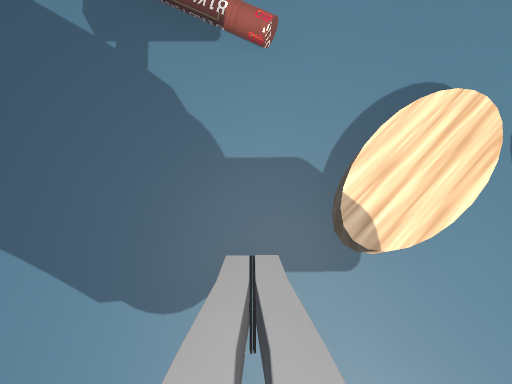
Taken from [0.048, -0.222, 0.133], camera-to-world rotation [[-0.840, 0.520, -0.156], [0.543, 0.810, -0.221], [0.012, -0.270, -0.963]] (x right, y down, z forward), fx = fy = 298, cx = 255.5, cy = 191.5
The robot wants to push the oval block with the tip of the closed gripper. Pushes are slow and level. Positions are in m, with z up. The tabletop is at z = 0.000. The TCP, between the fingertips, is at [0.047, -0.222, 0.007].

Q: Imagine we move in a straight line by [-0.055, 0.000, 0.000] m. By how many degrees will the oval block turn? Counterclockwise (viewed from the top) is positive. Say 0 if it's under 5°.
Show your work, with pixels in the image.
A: The push goes from [252, 274] to [357, 203].
In the image, it goes mostly right.
The center of mass is at [416, 168].
The push's line passes through the center of mass.
Pushing right, through the center of mass, slides it with almost no turn.
Answer: 0

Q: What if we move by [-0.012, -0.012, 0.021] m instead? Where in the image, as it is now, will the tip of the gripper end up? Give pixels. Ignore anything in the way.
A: [260, 225]
